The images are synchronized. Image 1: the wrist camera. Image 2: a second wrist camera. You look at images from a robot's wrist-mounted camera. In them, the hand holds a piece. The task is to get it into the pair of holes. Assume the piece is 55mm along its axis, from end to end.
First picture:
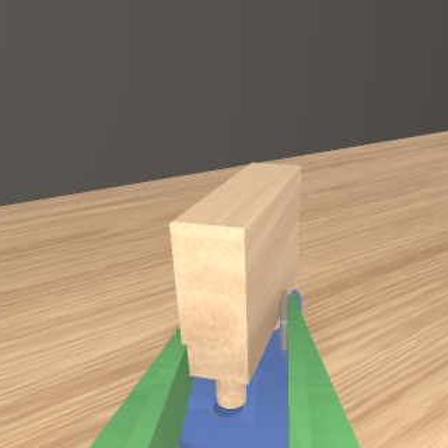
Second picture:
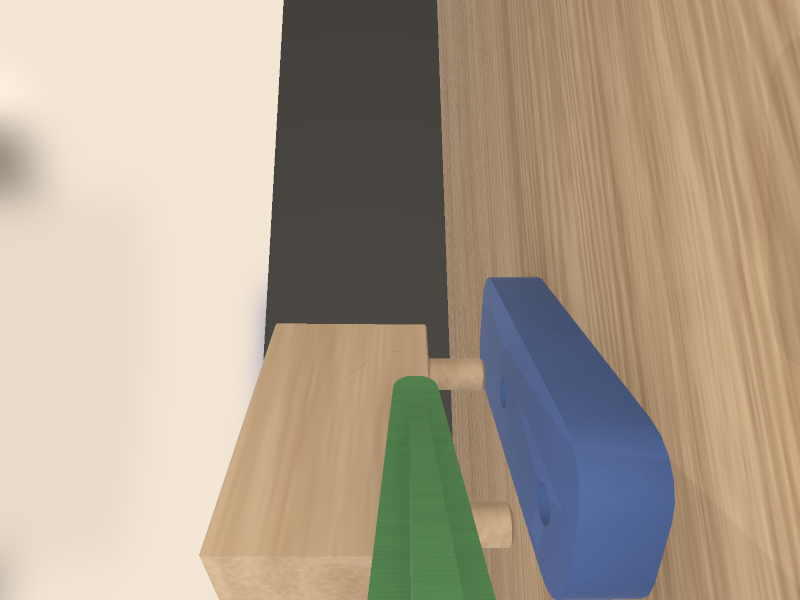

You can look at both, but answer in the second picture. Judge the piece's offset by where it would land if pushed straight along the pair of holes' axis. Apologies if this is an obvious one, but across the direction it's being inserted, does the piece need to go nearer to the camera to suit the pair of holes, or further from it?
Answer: further
